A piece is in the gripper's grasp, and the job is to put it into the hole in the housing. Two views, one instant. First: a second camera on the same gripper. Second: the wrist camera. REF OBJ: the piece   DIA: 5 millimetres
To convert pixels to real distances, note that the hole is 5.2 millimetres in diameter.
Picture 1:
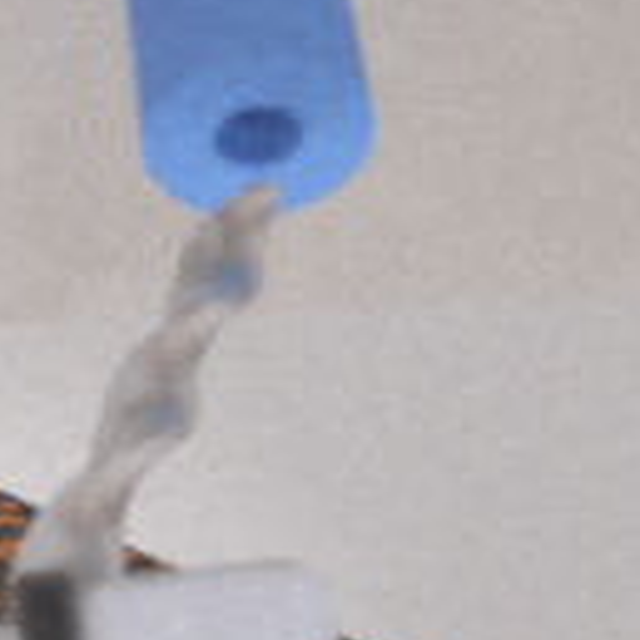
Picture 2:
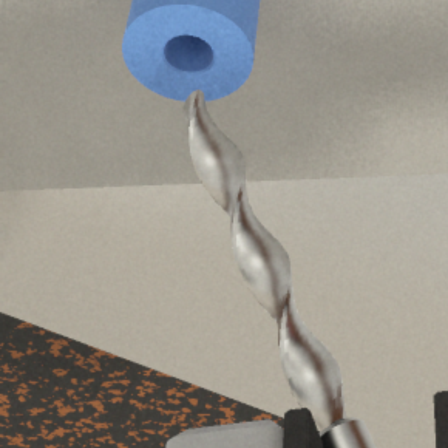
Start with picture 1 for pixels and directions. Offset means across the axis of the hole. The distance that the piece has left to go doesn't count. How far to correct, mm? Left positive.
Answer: -0.8 mm
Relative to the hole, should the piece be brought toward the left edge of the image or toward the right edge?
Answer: It should be brought toward the right edge.
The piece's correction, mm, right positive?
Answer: 0.8 mm
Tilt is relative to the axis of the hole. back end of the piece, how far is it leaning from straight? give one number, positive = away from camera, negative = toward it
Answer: -19°
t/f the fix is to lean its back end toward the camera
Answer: false
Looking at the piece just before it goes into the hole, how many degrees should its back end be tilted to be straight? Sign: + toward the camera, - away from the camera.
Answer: -19°
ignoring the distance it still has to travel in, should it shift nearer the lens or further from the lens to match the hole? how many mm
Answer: further from the lens, 1.4 mm
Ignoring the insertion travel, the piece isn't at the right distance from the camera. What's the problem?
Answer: It's too close to the camera.
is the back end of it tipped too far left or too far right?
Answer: left
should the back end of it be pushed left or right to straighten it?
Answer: right
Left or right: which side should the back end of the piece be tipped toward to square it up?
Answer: Right
